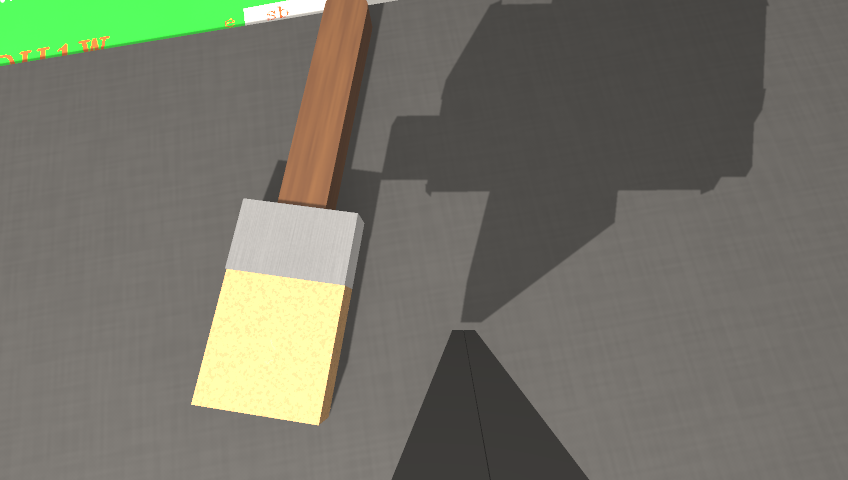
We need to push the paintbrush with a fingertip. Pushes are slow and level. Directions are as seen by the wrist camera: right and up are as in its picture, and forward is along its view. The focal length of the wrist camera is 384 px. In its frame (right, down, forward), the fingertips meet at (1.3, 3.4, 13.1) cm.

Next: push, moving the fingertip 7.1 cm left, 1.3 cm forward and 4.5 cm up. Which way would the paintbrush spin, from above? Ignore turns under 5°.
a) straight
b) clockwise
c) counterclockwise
b

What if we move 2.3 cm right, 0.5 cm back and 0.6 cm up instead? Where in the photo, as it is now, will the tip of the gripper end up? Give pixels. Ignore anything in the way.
(533, 323)
